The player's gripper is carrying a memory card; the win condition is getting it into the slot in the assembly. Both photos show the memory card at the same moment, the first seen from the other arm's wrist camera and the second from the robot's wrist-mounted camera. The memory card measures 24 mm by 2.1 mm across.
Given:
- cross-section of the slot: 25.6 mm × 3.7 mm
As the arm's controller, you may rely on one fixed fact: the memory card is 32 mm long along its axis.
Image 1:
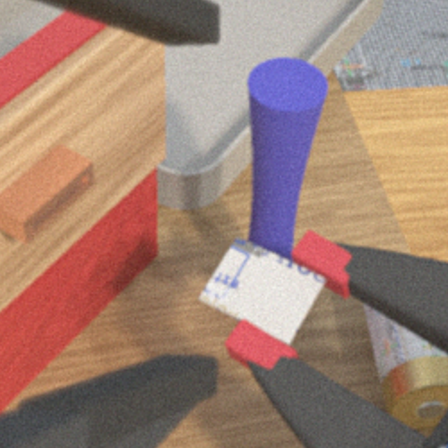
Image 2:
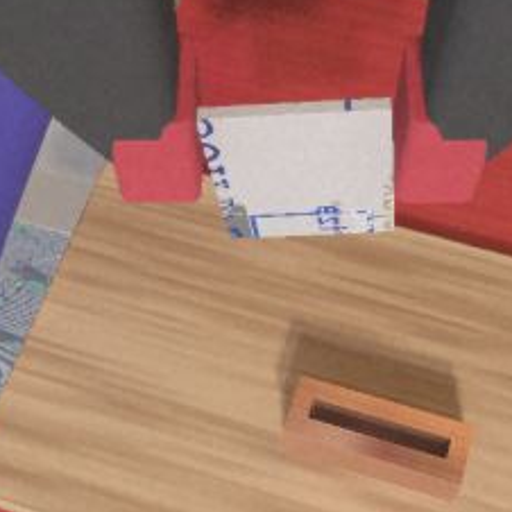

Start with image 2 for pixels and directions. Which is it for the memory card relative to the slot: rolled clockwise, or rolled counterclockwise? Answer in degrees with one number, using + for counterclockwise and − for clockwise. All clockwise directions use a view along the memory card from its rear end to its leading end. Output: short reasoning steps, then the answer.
Across its leading end, its midline runs from (230, 233) to (394, 225)
Matched to the slot, that would run from (235, 210) to (391, 248)
So it's rolled about 18° counterclockwise
So: +18
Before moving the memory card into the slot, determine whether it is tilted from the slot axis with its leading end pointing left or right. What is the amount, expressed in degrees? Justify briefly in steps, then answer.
Leading end at (312, 229)
30 mm back along its center line: (294, 117)
If it were straight, that would be at (311, 122)
The difference has a component of 17.8 px left
At about 8.07 px/mm, that's 17.8 / 8.07 = 2.2 mm
Its rear end leans asin(2.2 / 30) = 4° that way, so its leading end points right
So: right, 4°
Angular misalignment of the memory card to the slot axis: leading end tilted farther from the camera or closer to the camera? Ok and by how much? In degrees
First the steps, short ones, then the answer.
If it were straight, the memory card would be seen about 26° from end-on
It's seen about 28° from end-on
Its rear end leans 28 - 26 = 2° farther from the camera, so its leading end points closer to the camera
So: closer, 2°
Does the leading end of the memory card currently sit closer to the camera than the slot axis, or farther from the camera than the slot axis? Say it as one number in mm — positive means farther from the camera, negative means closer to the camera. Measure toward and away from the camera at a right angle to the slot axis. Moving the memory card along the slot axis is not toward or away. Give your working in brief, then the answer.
Image 2: leading end at (312, 229), slot at (379, 428)
Image 1: leading end at (218, 268), slot at (60, 202)
Let g be the gap along the axis, d the offset away from image 2's camera, and s the offset to the right in image 2
s ≈ -13.2 mm
In image 2 it looks 26.0 mm out along the axis: 0.28 g + 0.95 d + 0.11 s = 26.0
In image 1 it looks 52.8 mm out along the axis: 0.88 g + 0.45 d - 0.17 s = 52.8
Solving: g = 50.2 mm, d = 14.1 mm
So: +14.1
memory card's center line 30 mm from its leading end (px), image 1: (301, 309)
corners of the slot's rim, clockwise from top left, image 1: (32, 223), (86, 175), (87, 183), (33, 231)
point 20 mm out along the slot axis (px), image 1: (109, 231)
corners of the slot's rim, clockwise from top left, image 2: (313, 398), (451, 439), (446, 459), (307, 417)
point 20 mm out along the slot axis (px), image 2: (385, 393)
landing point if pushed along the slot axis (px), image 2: (312, 349)
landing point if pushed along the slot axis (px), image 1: (94, 196)
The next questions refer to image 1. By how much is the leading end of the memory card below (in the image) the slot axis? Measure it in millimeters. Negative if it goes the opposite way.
-7.3
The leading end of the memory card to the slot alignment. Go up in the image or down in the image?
down
